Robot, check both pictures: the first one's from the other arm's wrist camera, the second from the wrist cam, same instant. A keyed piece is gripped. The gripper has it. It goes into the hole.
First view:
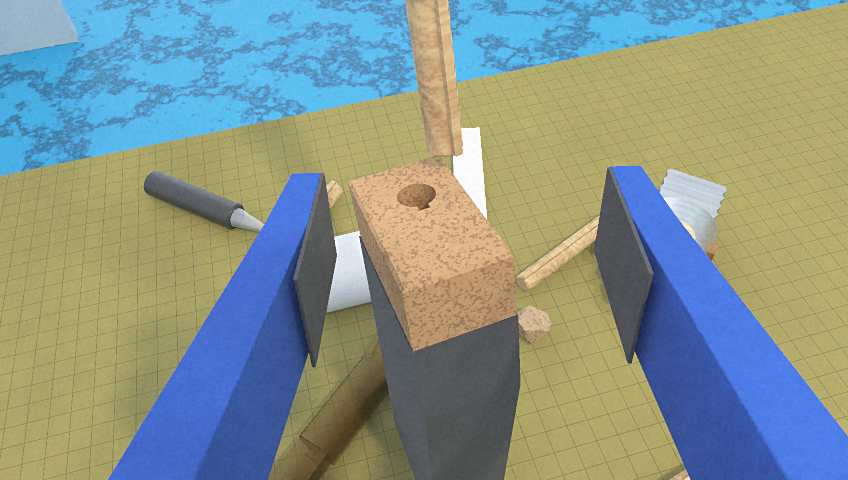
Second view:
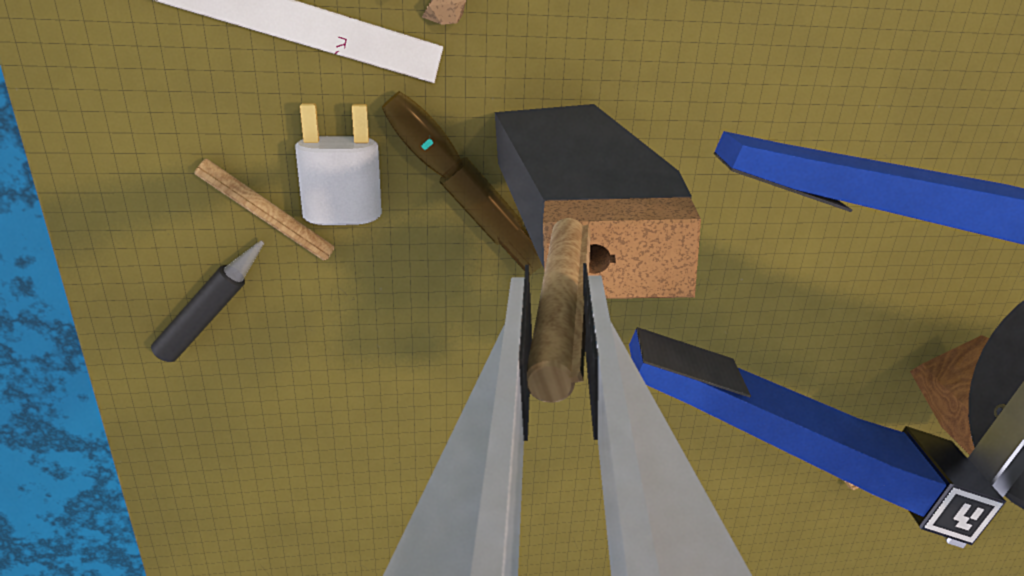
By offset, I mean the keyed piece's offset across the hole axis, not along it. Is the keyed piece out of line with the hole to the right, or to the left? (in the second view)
left

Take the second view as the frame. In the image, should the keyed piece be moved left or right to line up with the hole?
Right

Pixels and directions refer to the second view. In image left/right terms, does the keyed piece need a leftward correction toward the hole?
No

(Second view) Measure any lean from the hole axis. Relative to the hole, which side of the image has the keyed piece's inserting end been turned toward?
Right

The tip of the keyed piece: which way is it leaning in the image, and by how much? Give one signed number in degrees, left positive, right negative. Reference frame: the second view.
-3°

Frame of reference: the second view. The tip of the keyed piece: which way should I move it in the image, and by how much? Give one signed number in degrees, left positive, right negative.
3°

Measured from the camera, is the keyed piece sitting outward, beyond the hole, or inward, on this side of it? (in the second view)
Inward

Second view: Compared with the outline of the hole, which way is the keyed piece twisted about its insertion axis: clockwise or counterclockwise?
It's twisted counterclockwise.
